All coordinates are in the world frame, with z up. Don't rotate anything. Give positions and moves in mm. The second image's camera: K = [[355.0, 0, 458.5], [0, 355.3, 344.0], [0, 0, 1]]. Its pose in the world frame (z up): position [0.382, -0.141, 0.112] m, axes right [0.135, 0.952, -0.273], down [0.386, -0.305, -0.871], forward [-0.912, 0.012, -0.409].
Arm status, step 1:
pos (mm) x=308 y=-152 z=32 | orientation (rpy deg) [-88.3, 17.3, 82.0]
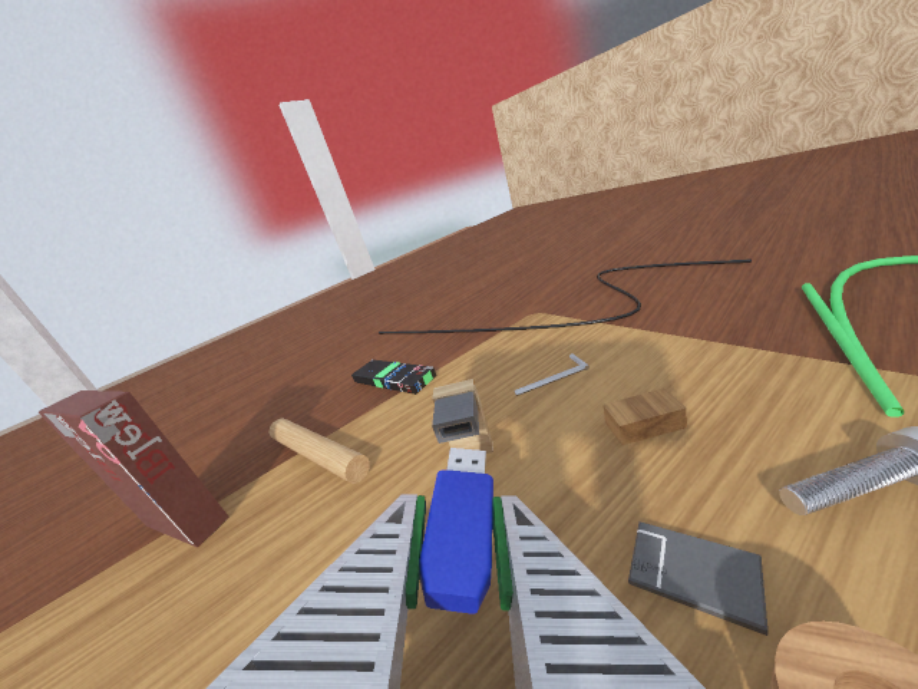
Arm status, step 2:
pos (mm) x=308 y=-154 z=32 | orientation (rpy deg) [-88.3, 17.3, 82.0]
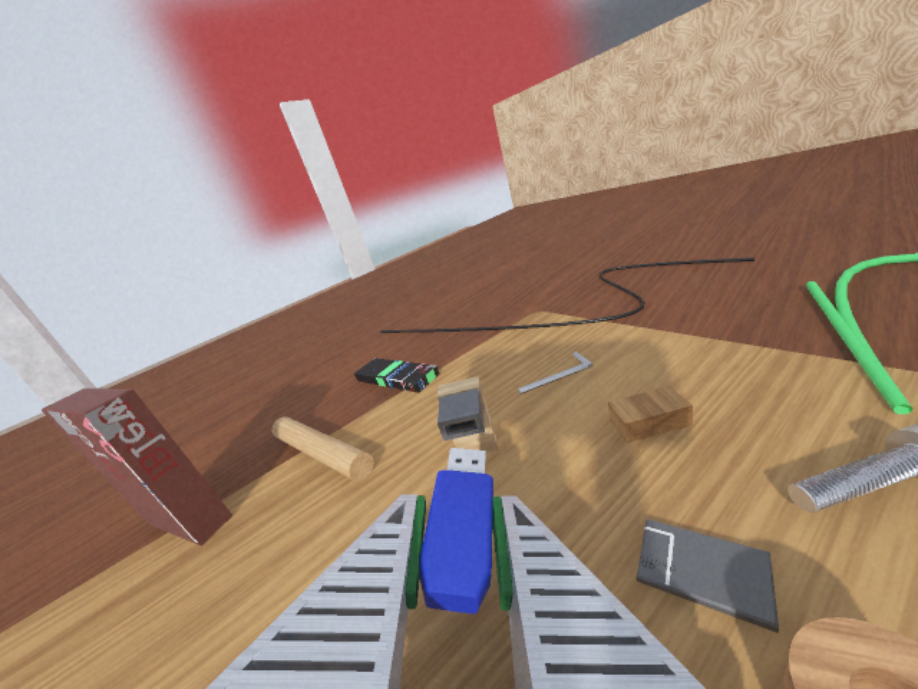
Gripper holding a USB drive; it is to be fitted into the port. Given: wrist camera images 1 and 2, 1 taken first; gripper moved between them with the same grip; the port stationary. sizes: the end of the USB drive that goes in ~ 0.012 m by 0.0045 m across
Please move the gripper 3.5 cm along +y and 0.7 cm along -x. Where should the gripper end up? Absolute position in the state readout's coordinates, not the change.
x=301 y=-119 z=32
